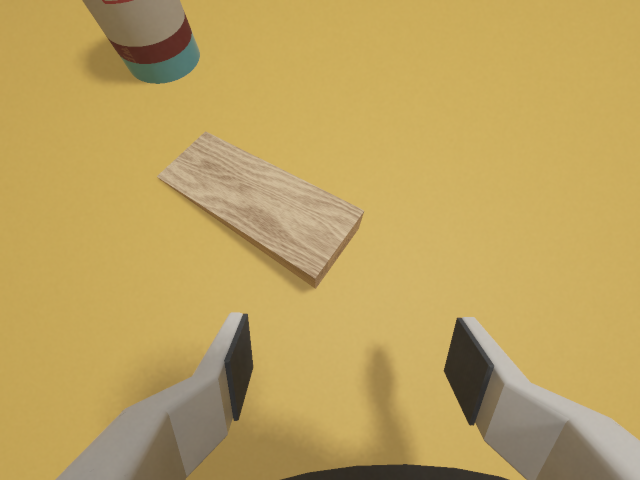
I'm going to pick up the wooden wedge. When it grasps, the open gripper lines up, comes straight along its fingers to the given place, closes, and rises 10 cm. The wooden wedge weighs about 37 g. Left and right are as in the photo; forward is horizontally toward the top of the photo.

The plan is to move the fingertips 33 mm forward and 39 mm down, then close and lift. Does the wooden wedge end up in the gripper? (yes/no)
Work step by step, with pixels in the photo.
Open fingertips: [274, 274] and [406, 277]
Their height above the table: 10 mm
Way in: clear.
The fingers overlap it by 11 mm from their tips.
They only catch its edge, so the first finger pushes it aside.
Answer: no

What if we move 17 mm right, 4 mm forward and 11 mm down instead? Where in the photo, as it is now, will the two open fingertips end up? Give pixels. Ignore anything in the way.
[303, 331] and [480, 334]

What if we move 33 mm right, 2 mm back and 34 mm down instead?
[344, 350] and [494, 352]

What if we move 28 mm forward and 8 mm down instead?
[261, 265] and [428, 268]
